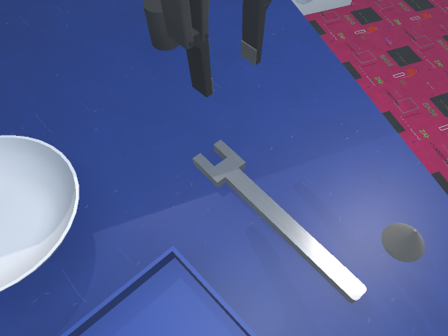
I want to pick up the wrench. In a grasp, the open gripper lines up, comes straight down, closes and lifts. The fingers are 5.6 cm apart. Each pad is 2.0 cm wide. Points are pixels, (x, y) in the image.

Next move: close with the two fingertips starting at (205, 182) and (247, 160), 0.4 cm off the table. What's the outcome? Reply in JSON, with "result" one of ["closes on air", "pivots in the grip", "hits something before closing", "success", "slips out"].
{"result": "pivots in the grip"}
